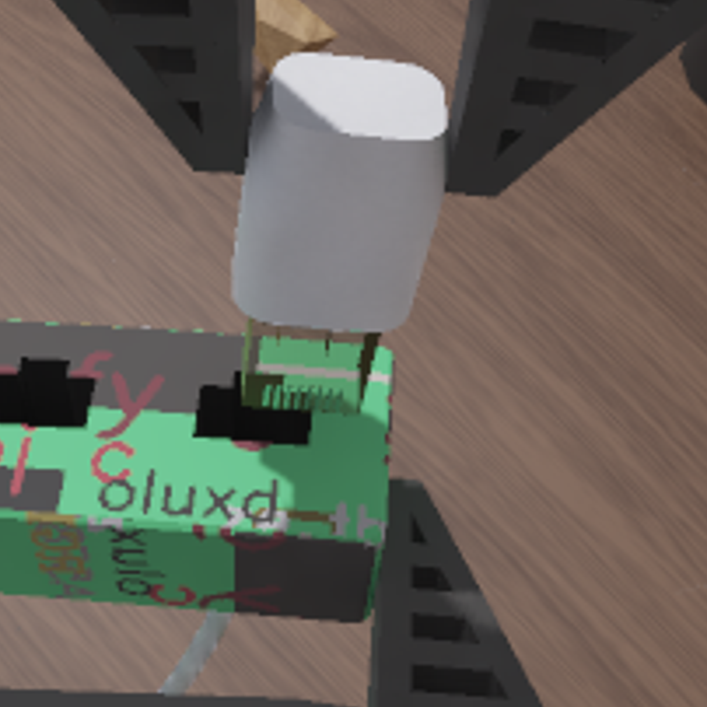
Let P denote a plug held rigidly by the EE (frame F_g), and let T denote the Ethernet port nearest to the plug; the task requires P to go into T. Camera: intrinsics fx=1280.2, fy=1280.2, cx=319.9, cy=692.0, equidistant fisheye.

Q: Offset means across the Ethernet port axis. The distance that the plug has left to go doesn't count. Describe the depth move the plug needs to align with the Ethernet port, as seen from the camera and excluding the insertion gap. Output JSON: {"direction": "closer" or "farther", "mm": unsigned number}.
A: {"direction": "farther", "mm": 1.0}

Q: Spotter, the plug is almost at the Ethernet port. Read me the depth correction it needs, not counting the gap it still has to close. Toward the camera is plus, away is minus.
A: -1.0 mm

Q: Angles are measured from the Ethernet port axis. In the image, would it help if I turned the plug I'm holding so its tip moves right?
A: Yes

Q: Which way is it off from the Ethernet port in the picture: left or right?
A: Right

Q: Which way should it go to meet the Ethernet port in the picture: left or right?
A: Left

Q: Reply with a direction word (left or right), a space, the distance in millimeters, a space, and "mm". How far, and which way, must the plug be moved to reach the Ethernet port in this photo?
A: left 4.5 mm

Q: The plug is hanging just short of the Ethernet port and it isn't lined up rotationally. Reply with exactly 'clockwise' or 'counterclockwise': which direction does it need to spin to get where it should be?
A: clockwise

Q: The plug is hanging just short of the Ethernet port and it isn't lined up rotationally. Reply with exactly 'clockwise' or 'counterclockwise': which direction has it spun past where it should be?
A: counterclockwise

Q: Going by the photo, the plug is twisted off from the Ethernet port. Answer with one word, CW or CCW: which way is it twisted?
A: CCW
